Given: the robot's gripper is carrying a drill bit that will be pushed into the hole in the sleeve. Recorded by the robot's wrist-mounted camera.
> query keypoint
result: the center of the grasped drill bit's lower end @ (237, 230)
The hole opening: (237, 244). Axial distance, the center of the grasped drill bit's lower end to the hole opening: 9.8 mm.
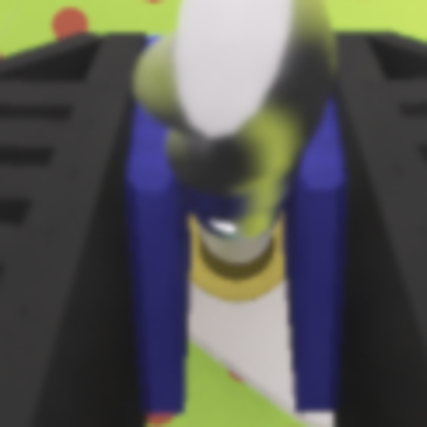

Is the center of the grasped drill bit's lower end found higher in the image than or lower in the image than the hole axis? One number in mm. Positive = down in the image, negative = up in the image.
-0.7
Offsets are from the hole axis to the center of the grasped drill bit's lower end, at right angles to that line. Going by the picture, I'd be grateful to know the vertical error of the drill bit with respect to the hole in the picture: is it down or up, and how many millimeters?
Up, 0.7 mm
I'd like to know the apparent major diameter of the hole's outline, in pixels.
76 px
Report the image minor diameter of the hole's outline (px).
73 px
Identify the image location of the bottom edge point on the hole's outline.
(236, 281)
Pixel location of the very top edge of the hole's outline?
(237, 208)
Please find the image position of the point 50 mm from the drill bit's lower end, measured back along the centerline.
(235, 146)
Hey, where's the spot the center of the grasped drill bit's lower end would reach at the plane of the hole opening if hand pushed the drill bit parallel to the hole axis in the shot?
(237, 237)
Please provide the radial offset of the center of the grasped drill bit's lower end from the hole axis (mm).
0.7 mm
